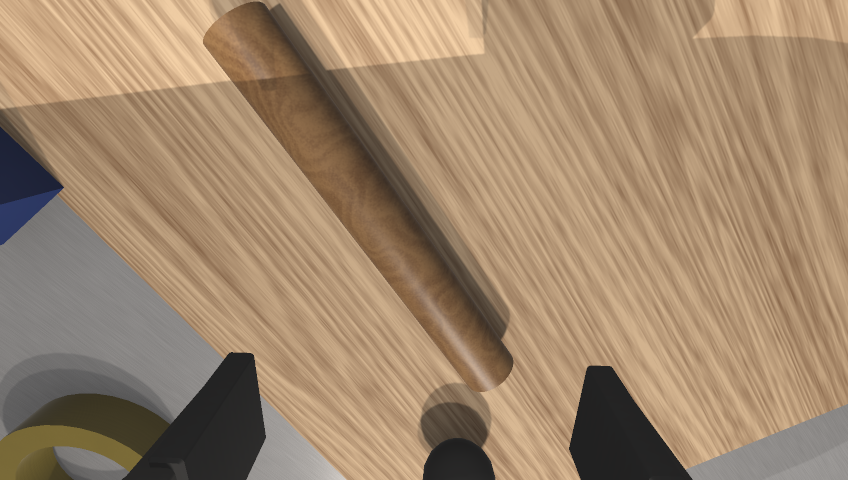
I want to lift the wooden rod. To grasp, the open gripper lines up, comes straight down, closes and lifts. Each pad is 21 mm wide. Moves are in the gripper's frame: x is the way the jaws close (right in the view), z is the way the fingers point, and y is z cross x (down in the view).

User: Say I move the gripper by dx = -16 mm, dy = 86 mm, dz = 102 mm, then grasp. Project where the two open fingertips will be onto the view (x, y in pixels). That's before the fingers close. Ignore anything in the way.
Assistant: (325, 383) and (453, 388)

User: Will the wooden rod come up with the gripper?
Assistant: No

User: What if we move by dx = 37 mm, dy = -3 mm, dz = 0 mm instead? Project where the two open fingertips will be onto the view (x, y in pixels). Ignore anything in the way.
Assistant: (432, 391) and (752, 403)

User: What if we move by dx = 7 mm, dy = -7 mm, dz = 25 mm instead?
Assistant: (321, 310) and (576, 319)
